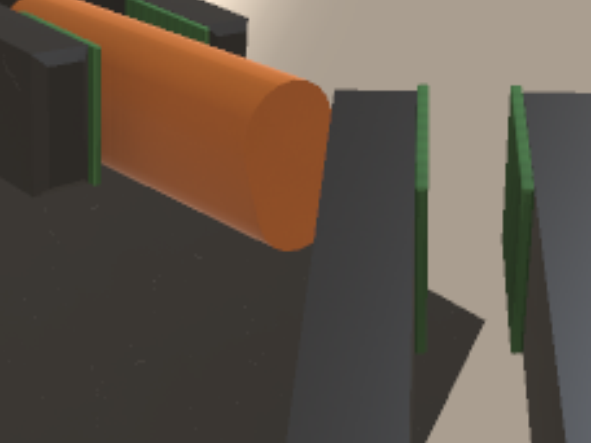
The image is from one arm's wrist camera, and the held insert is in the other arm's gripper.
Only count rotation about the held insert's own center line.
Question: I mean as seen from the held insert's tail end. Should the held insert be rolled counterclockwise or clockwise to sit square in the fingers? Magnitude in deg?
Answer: Counterclockwise, 15°
